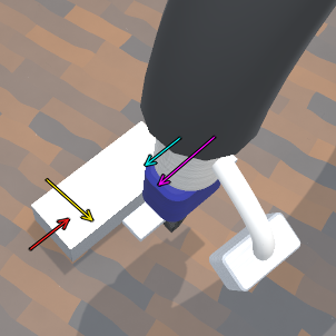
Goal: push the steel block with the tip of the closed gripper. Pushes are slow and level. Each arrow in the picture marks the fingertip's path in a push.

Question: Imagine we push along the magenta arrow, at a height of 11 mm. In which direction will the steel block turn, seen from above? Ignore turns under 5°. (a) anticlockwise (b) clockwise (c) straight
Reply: b
